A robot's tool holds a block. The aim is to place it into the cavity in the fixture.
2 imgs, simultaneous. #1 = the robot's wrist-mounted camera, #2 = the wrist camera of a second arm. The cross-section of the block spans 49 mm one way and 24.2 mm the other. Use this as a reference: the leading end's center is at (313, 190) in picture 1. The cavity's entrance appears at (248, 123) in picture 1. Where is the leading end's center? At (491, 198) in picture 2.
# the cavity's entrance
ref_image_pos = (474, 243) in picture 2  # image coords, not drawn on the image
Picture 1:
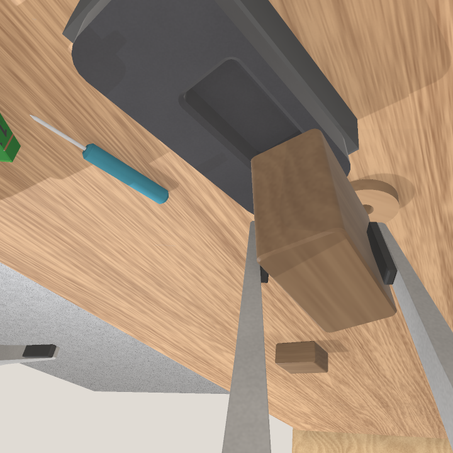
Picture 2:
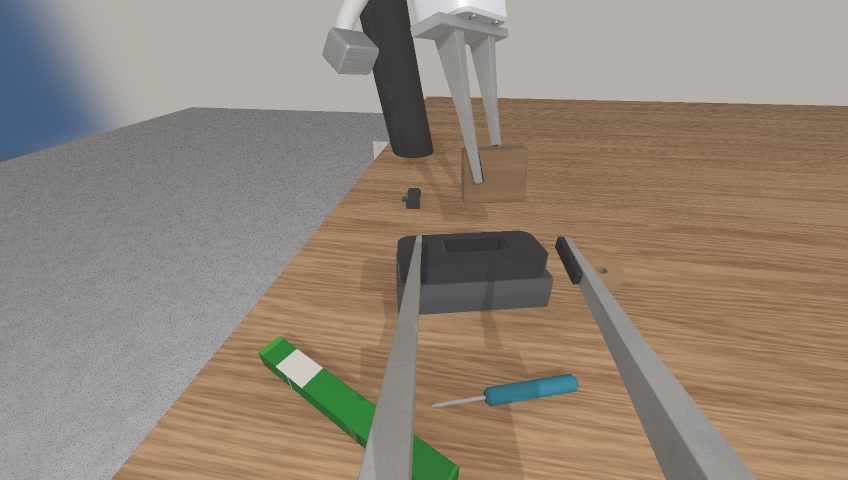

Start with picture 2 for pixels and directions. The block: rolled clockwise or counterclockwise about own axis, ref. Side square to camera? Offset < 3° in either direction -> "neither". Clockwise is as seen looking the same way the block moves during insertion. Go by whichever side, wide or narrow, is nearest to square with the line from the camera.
Counterclockwise
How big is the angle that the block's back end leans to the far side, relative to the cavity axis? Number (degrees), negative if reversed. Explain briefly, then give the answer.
If it were straight, the block would be seen about 72° from end-on
It's seen about 74° from end-on
Its back end leans 74 - 72 = 2° to the far side, so its leading end points to the near side
Answer: +2
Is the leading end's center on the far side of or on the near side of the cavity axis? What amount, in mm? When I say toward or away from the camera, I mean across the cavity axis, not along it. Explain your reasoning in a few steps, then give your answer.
Picture 2: leading end at (491, 198), cavity at (474, 243)
Picture 1: leading end at (313, 190), cavity at (248, 123)
Let g be the gap along the axis, d the offset away from picture 2's camera, and s the offset to the right in picture 2
s ≈ 11.8 mm
In picture 2 it looks 37.4 mm out along the axis: 0.9 g + 0.43 d - 0.01 s = 37.4
In picture 1 it looks 21.5 mm across the axis (right is positive): 0.93 d + 0.37 s = 21.5
Solving: g = 32.9 mm, d = 18.4 mm
Answer: Far side, 18.4 mm
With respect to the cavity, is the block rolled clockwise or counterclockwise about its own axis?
Clockwise
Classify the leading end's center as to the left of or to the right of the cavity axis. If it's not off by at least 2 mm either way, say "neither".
Right
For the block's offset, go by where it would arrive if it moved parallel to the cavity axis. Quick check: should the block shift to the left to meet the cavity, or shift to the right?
It should shift to the left.
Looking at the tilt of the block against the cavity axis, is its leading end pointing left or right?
Right
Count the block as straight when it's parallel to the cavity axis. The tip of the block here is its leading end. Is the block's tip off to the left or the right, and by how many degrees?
The right, 2°
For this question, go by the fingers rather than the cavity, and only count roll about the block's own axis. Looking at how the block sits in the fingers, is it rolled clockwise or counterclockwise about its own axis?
Counterclockwise
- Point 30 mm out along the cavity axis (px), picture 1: (250, 178)
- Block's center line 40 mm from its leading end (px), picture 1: (332, 287)
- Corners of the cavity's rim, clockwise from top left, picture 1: (180, 99), (232, 58), (310, 145), (261, 174)
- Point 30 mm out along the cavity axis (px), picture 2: (476, 208)
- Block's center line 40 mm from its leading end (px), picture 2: (493, 149)
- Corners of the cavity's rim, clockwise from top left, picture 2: (442, 238), (499, 235), (509, 248), (446, 251)
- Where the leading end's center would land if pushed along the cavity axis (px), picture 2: (489, 234)
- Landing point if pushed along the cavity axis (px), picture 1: (303, 129)
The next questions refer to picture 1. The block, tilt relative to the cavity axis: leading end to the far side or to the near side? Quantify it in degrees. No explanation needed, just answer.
Far side, 3°
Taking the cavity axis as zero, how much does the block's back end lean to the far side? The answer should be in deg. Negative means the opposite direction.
-3
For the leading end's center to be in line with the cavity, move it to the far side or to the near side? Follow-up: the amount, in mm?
Near side, 6.3 mm
